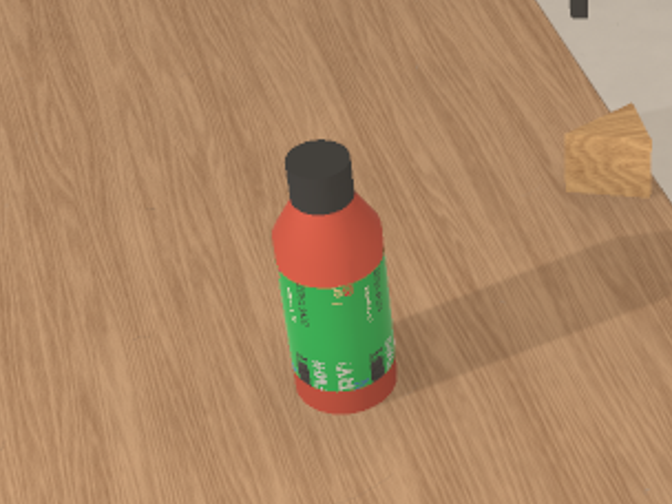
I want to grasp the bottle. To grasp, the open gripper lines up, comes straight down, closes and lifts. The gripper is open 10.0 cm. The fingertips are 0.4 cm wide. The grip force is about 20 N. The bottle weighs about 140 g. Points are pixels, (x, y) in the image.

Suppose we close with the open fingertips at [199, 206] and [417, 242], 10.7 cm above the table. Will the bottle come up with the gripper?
No.
